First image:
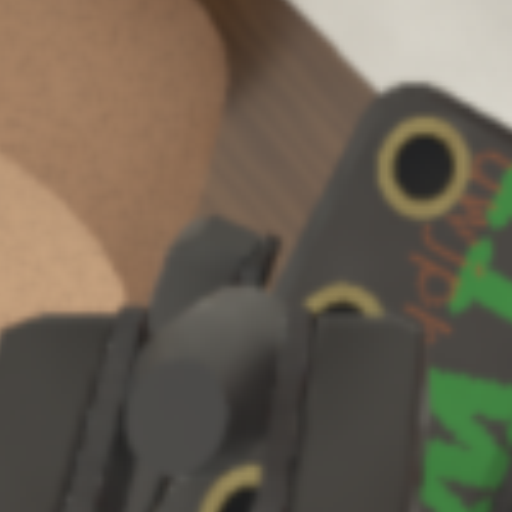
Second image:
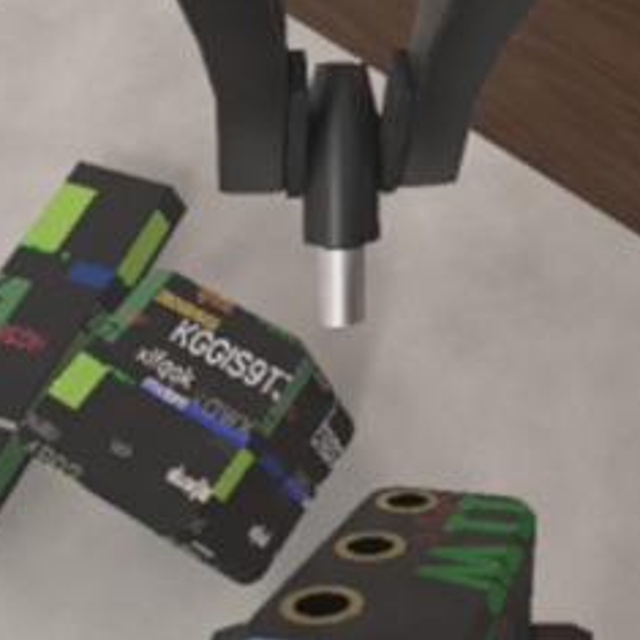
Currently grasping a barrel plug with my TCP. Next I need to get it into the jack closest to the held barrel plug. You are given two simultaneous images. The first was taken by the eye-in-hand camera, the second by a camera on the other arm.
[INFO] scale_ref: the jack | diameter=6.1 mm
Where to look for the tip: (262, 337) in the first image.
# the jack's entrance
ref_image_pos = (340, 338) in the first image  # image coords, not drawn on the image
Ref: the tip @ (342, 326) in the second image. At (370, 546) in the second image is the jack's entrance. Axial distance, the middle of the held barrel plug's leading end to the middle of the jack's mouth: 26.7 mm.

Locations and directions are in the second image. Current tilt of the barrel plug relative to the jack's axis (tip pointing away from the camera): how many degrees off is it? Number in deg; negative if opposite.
6
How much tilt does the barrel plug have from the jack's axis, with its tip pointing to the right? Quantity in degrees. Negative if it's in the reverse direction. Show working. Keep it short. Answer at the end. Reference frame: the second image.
Tip at (342, 326)
30 mm back along its center line: (341, 87)
If it were straight, that would be at (358, 87)
The difference has a component of 16.5 px to the left
At about 8.2 px/mm, that's 16.5 / 8.2 = 2.0 mm
Its back end leans asin(2.0 / 30) = 4° that way, so its tip points to the right
Answer: 4
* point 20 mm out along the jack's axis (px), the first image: (332, 347)
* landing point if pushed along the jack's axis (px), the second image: (326, 546)
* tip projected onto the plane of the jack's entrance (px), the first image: (283, 326)
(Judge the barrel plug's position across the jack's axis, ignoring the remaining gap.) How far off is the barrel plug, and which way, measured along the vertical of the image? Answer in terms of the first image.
1.0 mm toward the top
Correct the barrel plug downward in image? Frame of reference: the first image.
Yes
